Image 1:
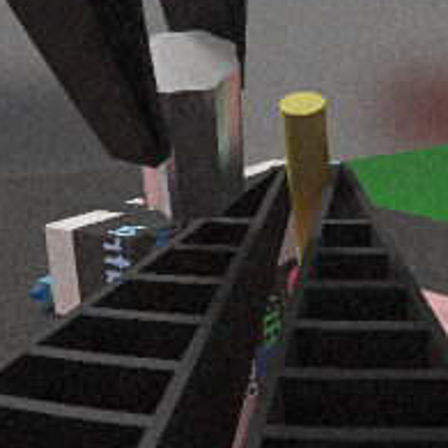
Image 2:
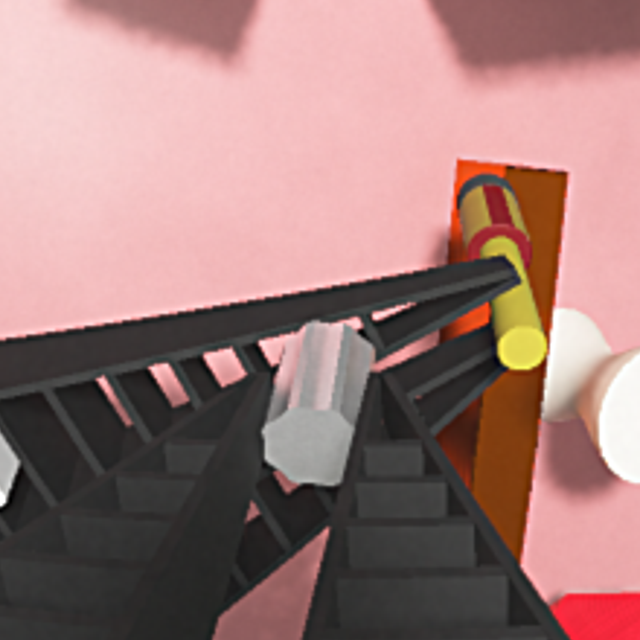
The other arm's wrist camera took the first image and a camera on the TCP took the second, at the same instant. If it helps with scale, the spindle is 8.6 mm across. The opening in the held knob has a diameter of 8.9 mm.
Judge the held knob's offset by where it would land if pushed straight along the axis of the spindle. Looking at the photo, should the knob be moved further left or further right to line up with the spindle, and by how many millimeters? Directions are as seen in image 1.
Further right, 20.4 mm
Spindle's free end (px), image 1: [302, 103]

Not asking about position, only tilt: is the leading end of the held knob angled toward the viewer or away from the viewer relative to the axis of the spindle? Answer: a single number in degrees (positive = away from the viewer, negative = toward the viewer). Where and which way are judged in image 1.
7.0
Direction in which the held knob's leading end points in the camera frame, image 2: [0.04, -0.38, 0.92]
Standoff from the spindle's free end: 2.3 mm
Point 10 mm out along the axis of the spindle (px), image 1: [297, 55]
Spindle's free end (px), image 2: [522, 348]
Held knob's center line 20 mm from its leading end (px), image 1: [184, 81]
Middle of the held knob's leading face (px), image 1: [193, 187]
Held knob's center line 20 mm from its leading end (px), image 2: [316, 432]
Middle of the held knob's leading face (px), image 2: [329, 358]

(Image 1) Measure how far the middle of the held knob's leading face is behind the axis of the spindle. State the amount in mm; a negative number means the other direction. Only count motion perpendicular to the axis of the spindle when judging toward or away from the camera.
-26.5

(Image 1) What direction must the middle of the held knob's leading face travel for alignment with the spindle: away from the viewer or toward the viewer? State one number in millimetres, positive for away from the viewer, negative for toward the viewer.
26.5

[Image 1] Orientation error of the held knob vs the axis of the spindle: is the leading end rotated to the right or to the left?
Left

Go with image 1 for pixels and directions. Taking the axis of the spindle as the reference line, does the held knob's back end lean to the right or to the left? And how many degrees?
Right, 4.7°
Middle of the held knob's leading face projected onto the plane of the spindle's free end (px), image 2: [330, 352]
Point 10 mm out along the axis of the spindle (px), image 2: [529, 375]
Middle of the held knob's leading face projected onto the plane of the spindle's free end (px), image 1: [195, 198]

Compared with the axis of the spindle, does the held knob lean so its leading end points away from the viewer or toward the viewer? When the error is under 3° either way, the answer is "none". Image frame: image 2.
Toward

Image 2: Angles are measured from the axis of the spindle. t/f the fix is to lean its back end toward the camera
true
